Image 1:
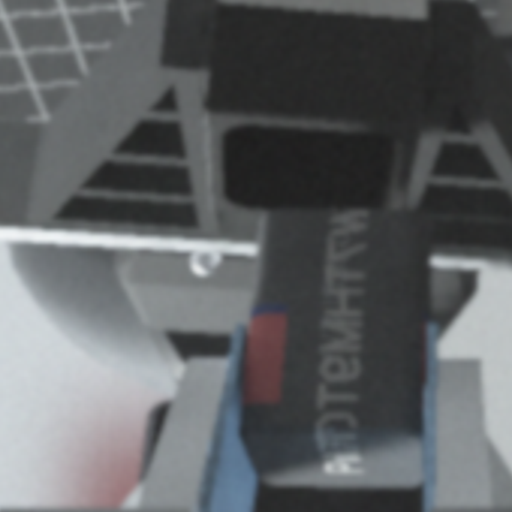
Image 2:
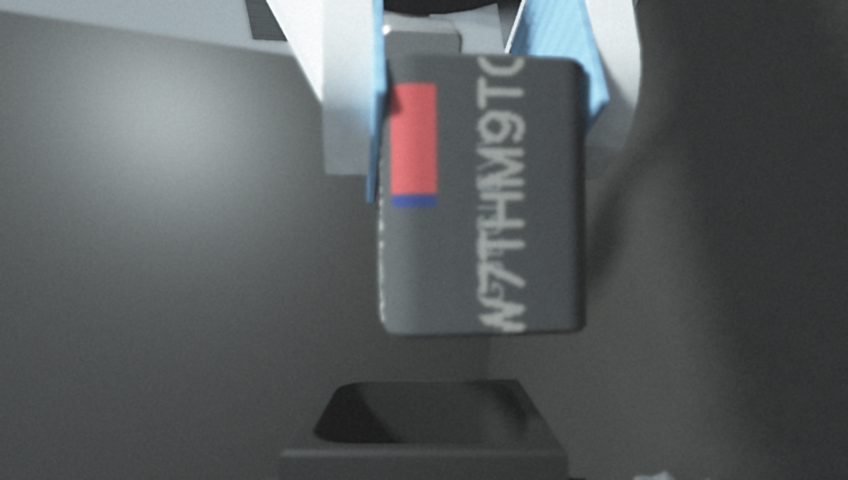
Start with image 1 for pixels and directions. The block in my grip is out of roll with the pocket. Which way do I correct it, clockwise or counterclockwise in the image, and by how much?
Clockwise, by 8°.

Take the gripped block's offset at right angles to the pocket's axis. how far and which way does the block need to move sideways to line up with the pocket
5.3 mm left

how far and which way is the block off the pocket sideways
5.3 mm right

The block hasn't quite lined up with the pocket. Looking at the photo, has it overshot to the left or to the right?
It has overshot to the right.
